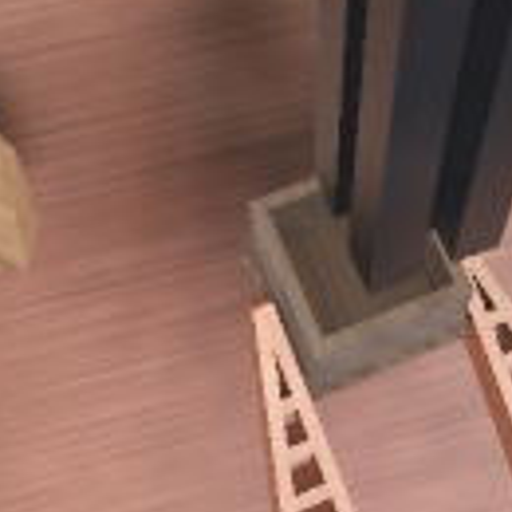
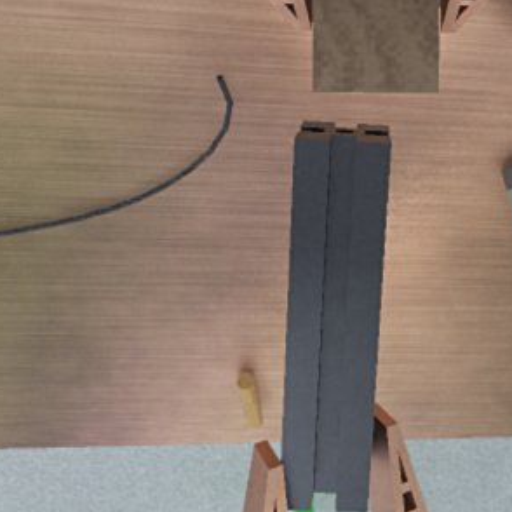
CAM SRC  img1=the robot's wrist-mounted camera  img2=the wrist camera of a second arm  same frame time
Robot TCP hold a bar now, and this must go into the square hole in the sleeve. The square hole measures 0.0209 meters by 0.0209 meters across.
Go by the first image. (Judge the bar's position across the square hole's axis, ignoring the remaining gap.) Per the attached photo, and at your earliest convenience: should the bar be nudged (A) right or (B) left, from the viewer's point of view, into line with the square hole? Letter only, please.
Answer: B
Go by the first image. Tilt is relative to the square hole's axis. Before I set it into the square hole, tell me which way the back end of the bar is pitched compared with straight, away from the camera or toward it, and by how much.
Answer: Away from the camera by 6°
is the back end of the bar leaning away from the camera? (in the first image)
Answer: yes
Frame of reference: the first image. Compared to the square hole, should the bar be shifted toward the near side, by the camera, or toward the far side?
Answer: Toward the near side, 3.7 mm.
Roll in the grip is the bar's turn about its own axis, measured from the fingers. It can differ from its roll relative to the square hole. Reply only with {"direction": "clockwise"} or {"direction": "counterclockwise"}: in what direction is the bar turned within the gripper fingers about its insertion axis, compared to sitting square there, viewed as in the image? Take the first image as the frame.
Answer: {"direction": "counterclockwise"}
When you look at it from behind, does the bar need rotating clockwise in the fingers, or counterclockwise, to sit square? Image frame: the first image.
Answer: clockwise
